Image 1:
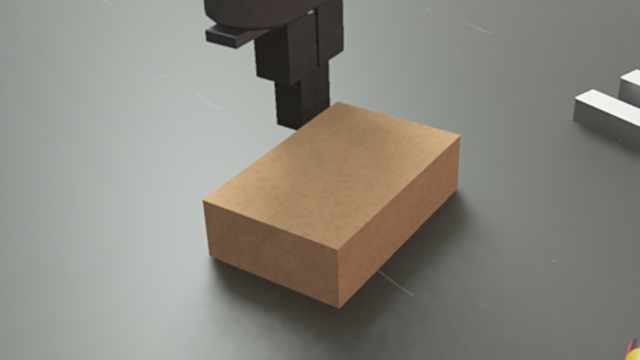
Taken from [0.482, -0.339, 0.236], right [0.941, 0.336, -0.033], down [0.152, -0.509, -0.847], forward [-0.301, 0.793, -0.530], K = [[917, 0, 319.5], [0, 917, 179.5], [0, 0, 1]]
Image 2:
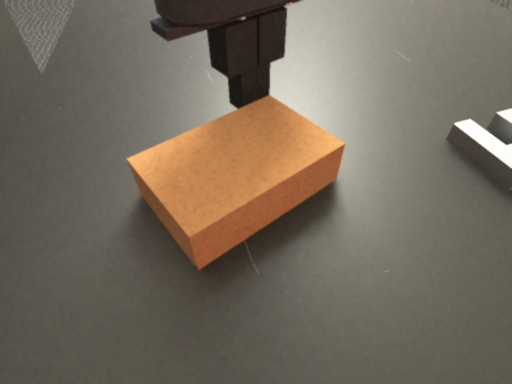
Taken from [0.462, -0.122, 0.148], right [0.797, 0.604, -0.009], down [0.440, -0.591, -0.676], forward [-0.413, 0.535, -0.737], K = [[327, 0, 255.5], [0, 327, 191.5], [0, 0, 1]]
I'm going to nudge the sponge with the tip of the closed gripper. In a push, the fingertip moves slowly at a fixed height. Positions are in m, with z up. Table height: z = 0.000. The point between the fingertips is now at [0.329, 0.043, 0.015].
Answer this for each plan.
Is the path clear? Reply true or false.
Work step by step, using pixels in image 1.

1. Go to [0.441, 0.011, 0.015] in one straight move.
Path of the gripper's tip: [304, 120] to [514, 186]
Height above the table: 0.015 m to 0.015 m
After 0.010 m, a finger hits the sponge at [337, 101].
Answer: false
